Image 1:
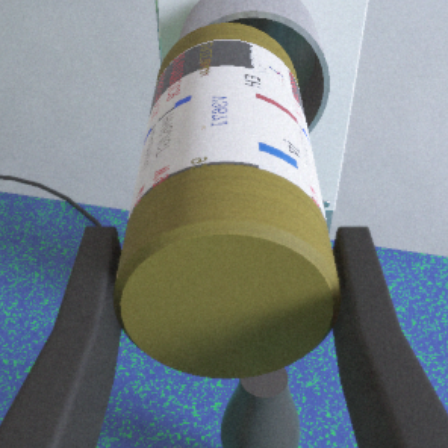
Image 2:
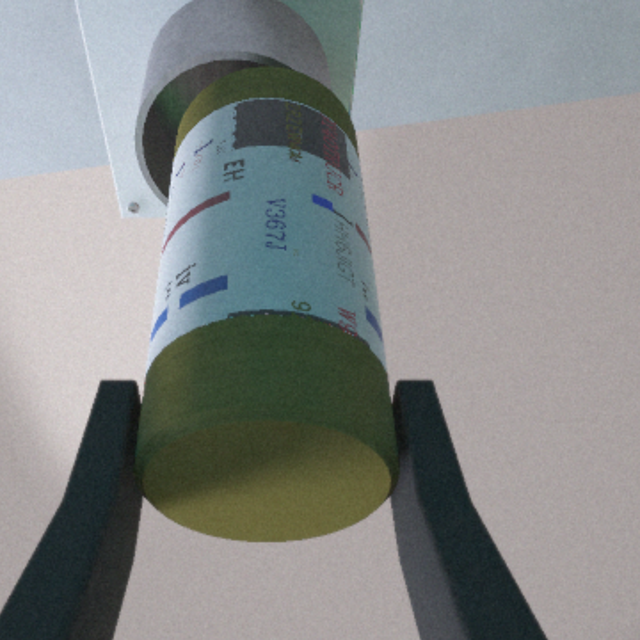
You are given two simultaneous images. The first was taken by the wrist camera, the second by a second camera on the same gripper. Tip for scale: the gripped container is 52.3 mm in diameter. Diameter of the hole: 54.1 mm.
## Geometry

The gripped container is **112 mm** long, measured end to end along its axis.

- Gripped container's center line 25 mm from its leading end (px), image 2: [266, 208]
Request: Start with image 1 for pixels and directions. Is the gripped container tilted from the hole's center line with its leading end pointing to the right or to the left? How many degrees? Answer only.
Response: 0°
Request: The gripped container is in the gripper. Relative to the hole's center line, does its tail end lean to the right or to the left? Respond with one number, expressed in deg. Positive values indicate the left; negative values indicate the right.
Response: 0
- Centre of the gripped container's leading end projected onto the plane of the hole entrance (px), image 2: [266, 153]
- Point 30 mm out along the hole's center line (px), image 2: [233, 220]
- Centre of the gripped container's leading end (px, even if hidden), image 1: [227, 92]
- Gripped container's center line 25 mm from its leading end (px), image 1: [227, 126]
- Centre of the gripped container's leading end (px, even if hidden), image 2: [266, 153]
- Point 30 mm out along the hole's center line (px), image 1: [253, 133]
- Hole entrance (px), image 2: [235, 153]
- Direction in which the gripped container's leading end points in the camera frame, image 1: [0.00, -0.68, 0.73]
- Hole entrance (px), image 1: [251, 92]
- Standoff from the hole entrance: 0.2 mm
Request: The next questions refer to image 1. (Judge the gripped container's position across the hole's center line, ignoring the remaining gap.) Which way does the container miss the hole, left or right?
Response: left
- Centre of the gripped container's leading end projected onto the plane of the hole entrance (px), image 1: [227, 92]
